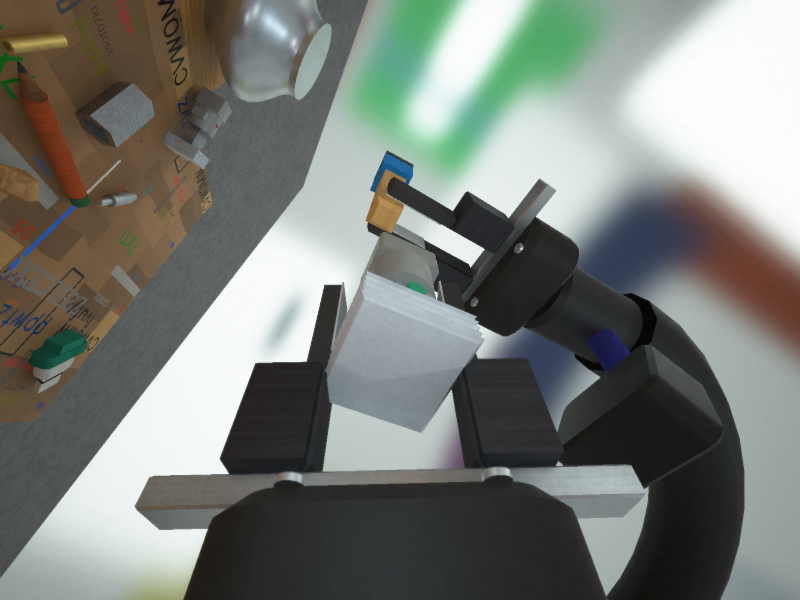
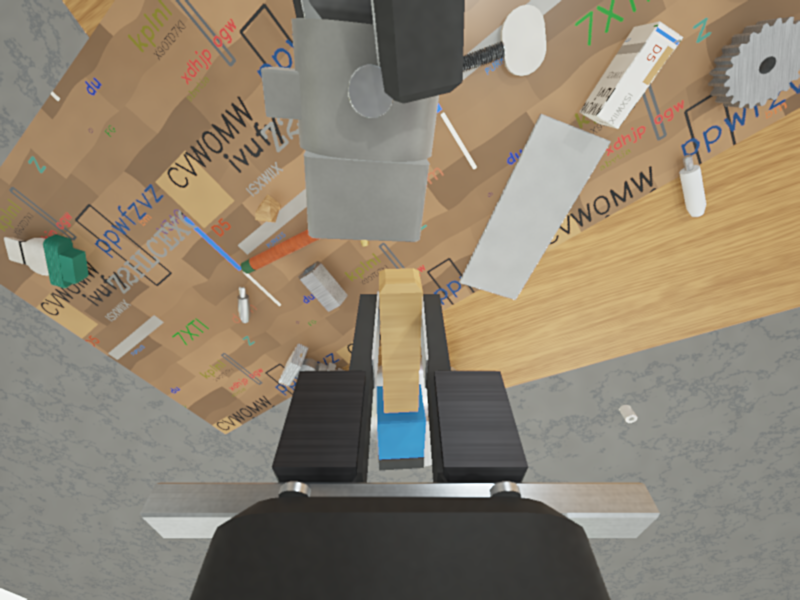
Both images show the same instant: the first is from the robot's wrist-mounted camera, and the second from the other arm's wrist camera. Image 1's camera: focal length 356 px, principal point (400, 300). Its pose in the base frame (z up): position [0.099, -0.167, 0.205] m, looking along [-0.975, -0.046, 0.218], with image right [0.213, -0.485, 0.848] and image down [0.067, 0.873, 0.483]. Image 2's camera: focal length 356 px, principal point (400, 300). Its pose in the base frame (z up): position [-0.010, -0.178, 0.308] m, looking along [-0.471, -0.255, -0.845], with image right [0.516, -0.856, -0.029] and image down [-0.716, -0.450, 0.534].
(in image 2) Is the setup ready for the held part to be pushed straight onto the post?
Not yet. Tilt the held part's tail end 5 deg to the left, pivoting on its leading end. Turn it 2 deg clockwise, as seen from its tail end. Shift the held part 8.7 mm to the right and 12.0 mm away from the viewer. Then push it straight on.
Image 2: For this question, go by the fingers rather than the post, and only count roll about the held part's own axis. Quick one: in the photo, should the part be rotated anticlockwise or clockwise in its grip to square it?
It should be rotated anticlockwise in its grip.
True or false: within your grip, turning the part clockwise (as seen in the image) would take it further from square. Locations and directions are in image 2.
True
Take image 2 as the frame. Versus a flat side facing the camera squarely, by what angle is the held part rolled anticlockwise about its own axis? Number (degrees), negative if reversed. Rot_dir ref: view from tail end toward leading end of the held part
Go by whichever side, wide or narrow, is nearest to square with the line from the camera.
2
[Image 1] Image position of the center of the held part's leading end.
(397, 268)
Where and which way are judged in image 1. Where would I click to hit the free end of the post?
(383, 216)
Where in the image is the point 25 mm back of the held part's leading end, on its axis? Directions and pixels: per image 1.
(396, 296)
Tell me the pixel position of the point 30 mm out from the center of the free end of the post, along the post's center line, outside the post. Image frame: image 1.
(377, 244)
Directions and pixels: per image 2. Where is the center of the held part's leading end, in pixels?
(364, 219)
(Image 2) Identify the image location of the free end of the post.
(399, 275)
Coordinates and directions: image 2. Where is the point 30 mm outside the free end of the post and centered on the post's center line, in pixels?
(399, 171)
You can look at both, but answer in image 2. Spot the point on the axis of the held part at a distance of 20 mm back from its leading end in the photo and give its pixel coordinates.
(367, 124)
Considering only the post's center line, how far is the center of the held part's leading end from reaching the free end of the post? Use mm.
22.6 mm
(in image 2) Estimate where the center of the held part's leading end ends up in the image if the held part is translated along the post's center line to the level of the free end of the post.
(369, 299)
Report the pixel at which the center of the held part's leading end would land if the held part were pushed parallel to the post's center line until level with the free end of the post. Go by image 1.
(399, 245)
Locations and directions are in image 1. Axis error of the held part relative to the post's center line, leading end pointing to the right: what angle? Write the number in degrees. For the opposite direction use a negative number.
-1
